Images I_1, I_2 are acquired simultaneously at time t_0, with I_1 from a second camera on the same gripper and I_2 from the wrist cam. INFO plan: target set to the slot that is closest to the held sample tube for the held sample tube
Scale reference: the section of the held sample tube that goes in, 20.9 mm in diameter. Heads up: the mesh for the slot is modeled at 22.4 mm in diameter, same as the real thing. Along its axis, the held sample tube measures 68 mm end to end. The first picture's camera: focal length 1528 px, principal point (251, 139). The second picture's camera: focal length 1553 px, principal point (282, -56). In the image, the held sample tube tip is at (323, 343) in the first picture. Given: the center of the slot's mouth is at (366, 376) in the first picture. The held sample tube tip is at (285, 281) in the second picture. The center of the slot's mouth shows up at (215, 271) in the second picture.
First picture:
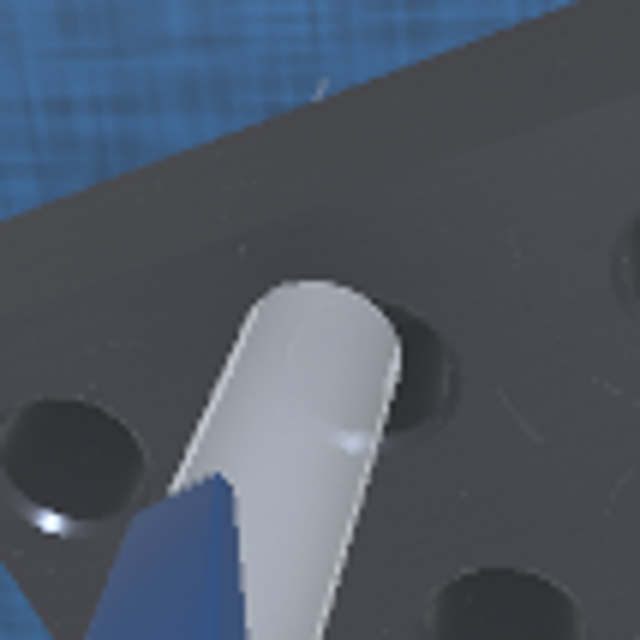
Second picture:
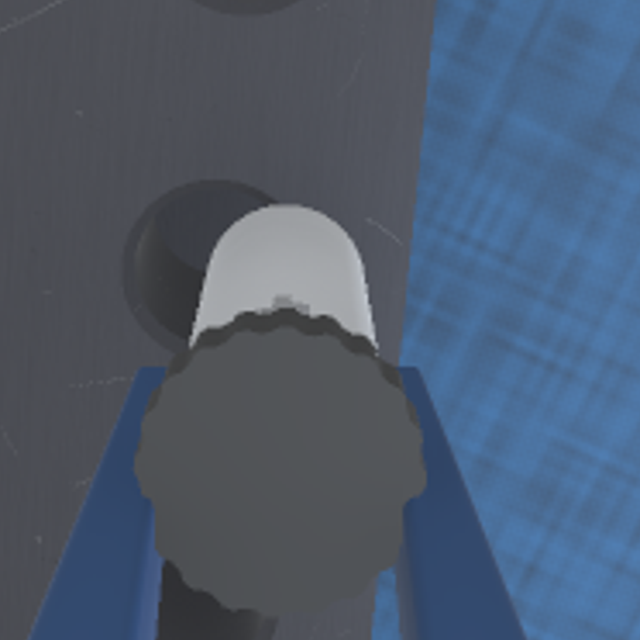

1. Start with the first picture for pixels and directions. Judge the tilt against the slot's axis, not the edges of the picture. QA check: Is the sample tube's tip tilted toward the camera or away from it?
The tip is tilted 4° toward the camera.

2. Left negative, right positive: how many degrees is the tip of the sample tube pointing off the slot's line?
4°

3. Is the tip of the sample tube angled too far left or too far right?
Too far right

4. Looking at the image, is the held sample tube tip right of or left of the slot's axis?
left

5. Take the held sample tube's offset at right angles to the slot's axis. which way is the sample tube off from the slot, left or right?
left

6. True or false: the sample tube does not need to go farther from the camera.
False
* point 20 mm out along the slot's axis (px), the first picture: (348, 468)
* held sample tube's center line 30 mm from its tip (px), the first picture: (266, 498)
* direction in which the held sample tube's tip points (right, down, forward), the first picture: [0.26, -0.48, 0.84]
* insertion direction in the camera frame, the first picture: [0.18, -0.44, 0.88]
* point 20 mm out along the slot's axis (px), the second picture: (208, 327)
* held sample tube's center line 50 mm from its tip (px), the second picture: (281, 404)
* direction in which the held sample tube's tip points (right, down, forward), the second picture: [0.01, -0.03, 1.00]
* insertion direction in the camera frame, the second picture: [0.00, -0.13, 0.99]
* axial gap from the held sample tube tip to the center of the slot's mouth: 4.9 mm
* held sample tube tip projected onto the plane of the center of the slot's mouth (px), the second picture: (285, 269)
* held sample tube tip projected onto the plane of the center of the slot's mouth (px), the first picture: (328, 323)
